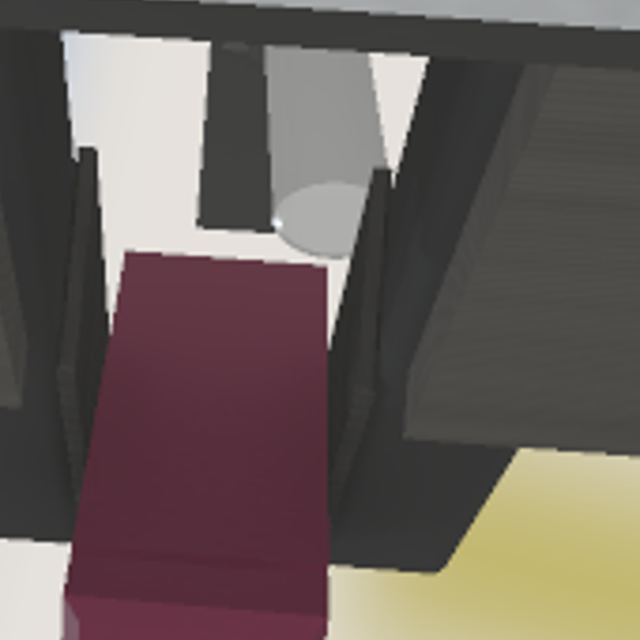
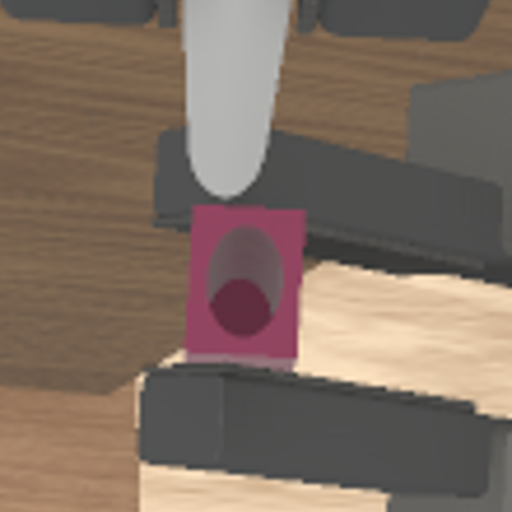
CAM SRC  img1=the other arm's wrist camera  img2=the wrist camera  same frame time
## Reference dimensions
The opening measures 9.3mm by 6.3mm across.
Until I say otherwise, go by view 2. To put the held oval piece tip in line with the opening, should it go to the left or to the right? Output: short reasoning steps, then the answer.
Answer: Tip at (227, 138), opening at (245, 281)
Gap along the axis ≈ 21.4 mm
Pushed straight in, it lands at (224, 188)
Its miss has a component of 19.3 px to the left
Scale that way ≈ 12.24 px/mm
Offset = 19.3 / 12.24 = 1.6 mm
=> Right
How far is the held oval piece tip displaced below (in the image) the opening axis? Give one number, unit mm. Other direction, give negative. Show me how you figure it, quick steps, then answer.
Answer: Tip at (227, 138), opening at (245, 281)
Gap along the axis ≈ 21.4 mm
Pushed straight in, it lands at (224, 188)
Its miss has a component of 92.6 px toward the top of the picture
Scale that way ≈ 12.05 px/mm
Offset = 92.6 / 12.05 = 7.7 mm
=> -7.7
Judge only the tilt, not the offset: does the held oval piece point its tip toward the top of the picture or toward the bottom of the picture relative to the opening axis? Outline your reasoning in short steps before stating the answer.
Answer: Tip at (227, 138)
30 mm back along its center line: (232, 64)
If it were straight, that would be at (232, 45)
The difference has a component of 18.7 px toward the bottom of the picture
At about 15.93 px/mm, that's 18.7 / 15.93 = 1.2 mm
Its back end leans asin(1.2 / 30) = 2° that way, so its tip points toward the top of the picture
=> Up
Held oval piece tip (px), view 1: (335, 225)
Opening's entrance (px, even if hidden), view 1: (219, 326)
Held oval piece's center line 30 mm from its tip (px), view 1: (319, 73)
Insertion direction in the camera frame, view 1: [-0.10, 0.61, -0.79]
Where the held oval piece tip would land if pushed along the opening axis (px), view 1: (337, 366)
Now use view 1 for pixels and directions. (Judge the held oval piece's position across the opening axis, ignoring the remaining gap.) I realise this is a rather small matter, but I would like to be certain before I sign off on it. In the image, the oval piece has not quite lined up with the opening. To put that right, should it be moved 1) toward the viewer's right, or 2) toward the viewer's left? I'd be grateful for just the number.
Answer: 2
